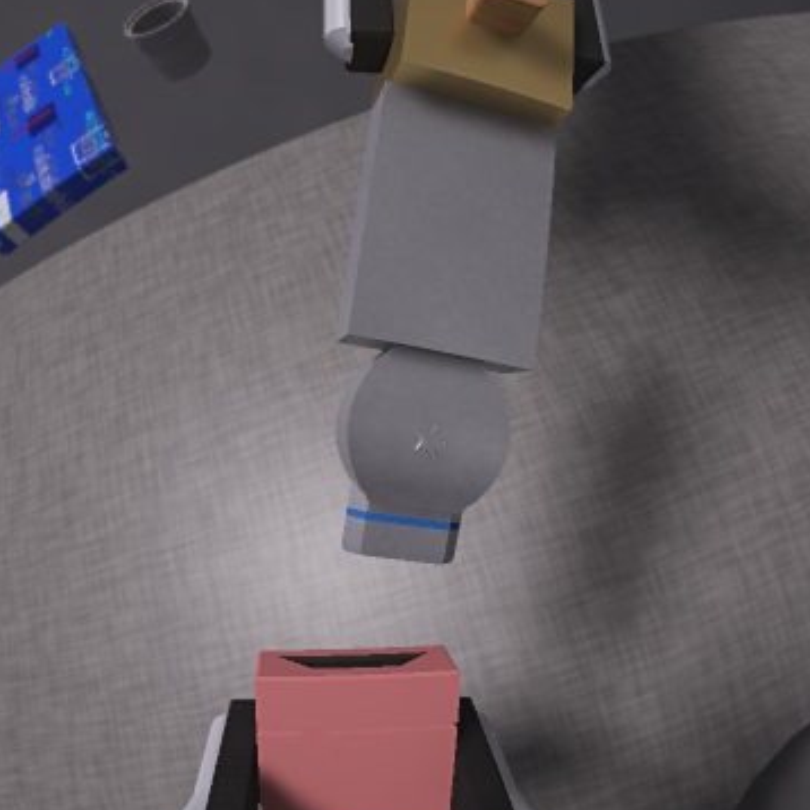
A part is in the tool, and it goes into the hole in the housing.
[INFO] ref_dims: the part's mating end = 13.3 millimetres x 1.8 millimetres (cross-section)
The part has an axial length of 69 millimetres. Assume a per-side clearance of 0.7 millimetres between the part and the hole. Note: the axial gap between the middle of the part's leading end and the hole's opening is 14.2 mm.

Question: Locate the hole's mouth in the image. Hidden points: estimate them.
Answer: (355, 661)
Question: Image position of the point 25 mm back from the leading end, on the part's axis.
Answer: (435, 334)
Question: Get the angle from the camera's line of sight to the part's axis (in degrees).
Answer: 79°
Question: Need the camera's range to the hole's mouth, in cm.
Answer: 8.0 cm
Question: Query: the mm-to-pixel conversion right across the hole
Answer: 8.1
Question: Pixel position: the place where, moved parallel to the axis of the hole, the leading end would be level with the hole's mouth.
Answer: (397, 676)
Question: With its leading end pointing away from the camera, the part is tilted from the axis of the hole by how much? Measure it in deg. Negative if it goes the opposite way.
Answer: -1
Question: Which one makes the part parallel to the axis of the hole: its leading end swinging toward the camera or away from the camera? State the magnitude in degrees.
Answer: Away, 1°
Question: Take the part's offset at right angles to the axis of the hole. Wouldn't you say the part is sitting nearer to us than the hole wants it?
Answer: Yes
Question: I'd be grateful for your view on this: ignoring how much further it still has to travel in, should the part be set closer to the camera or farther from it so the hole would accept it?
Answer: farther
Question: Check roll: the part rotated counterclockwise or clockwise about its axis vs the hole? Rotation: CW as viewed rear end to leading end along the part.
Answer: Counterclockwise
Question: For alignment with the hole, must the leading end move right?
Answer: No
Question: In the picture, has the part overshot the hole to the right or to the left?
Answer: It has overshot to the right.
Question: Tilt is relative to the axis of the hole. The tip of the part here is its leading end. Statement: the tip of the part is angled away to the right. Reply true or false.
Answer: false
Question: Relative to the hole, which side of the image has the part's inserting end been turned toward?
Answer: Left
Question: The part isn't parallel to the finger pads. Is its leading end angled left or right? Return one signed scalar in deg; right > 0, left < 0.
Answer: -9
